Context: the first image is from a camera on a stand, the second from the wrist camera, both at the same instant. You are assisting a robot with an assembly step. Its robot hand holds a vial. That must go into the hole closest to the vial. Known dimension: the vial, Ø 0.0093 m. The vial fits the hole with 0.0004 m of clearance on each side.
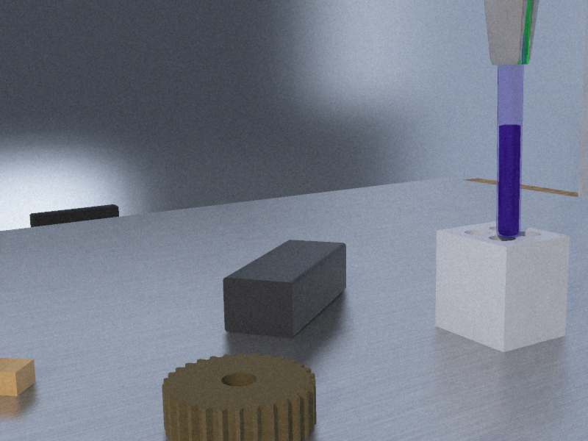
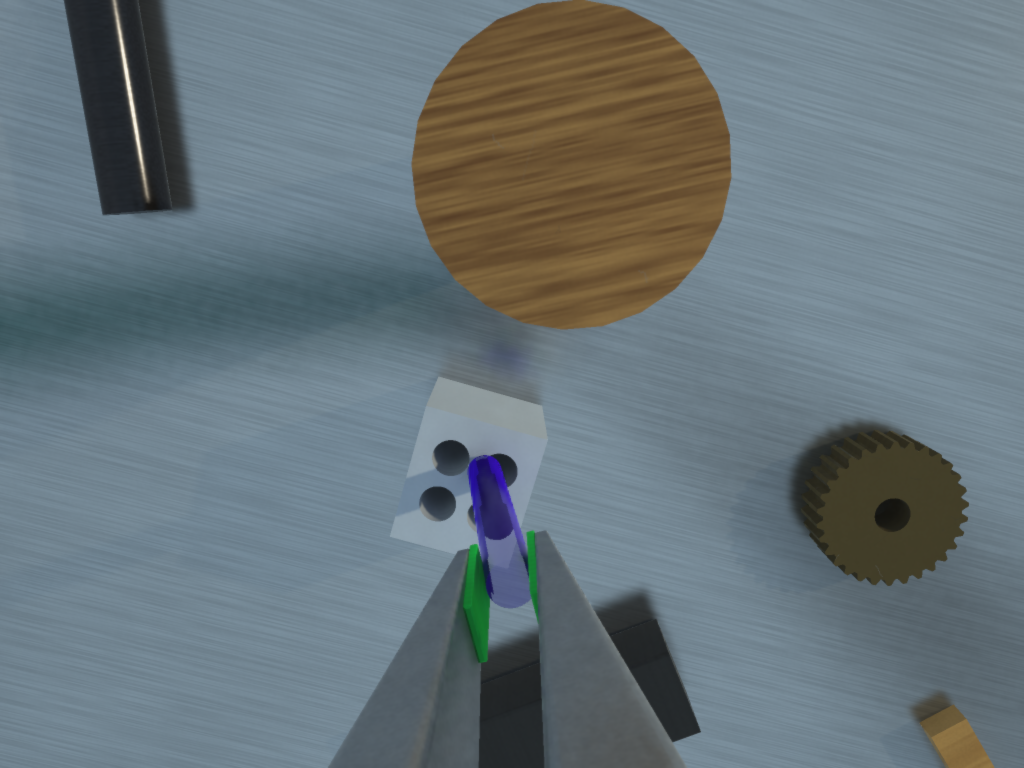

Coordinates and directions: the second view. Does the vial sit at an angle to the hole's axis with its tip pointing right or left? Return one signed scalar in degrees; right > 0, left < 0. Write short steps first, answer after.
Tip at (484, 470)
50 mm back along its center line: (499, 533)
If it were straight, that would be at (477, 541)
The difference has a component of 21.1 px right
At about 4.66 px/mm, that's 21.1 / 4.66 = 4.5 mm
Its back end leans asin(4.5 / 50) = 5° that way, so its tip points left
Answer: -5

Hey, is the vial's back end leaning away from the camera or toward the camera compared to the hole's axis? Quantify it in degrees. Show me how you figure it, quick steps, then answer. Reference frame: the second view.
Tip at (484, 470)
50 mm back along its center line: (499, 533)
If it were straight, that would be at (477, 541)
The difference has a component of 8.5 px toward the camera
At about 4.39 px/mm, that's 8.5 / 4.39 = 1.9 mm
Its back end leans asin(1.9 / 50) = 2° that way, so its tip points away from the camera
Answer: toward, 2°
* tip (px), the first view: (508, 235)
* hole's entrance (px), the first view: (502, 238)
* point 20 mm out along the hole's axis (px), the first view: (503, 187)
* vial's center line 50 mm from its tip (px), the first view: (510, 108)
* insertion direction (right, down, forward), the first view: [0.02, 0.98, 0.19]
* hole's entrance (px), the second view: (499, 471)
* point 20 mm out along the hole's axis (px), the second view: (498, 495)
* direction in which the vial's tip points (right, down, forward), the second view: [-0.09, -0.17, 0.98]
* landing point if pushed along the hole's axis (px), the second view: (484, 470)
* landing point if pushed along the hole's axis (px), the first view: (508, 236)

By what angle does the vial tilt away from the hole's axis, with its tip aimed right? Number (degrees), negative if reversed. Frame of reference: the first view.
1

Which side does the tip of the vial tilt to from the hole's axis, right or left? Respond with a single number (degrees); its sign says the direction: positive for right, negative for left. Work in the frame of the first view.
1
